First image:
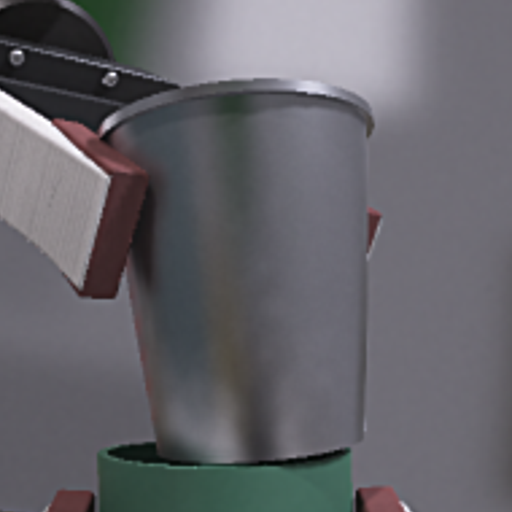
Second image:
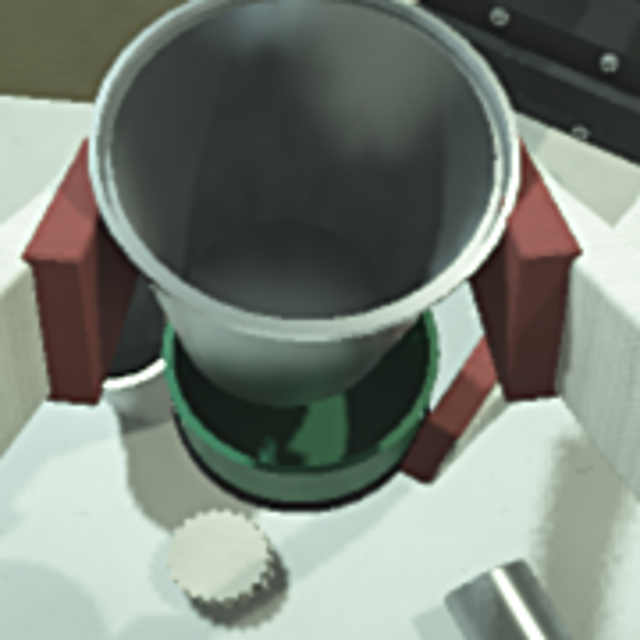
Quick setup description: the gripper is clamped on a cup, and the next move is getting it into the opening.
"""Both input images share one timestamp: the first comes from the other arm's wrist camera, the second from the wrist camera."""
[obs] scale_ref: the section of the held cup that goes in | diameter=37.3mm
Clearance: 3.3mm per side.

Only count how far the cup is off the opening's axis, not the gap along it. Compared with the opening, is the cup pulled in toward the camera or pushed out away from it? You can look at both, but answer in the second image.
Pushed out
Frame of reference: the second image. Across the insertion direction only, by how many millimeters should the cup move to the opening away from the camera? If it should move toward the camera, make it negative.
-7.4 mm
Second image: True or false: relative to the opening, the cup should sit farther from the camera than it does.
False
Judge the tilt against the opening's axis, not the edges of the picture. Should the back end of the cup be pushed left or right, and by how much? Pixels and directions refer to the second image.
Left, 3.5°
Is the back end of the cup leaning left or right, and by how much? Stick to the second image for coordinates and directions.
Right, 3.5°
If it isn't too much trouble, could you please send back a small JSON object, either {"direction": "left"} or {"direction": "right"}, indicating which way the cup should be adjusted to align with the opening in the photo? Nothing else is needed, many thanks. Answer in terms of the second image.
{"direction": "right"}
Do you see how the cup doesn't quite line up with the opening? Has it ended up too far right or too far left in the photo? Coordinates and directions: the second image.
It's ended up too far left.
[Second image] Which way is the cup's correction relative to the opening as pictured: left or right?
Right
